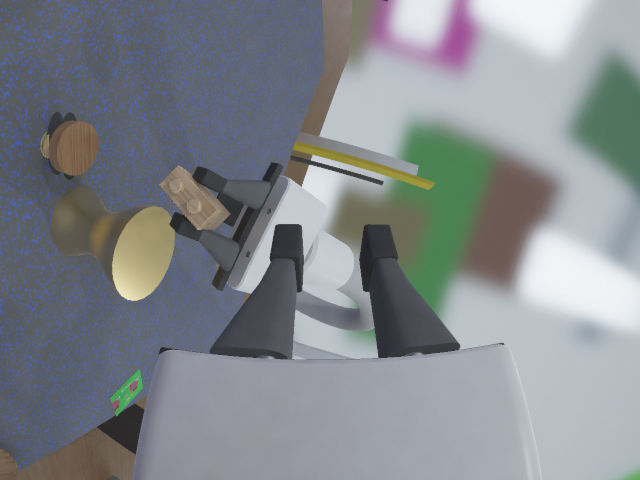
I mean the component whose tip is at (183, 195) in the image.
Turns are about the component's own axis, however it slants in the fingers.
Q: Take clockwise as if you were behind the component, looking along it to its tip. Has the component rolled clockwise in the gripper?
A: no
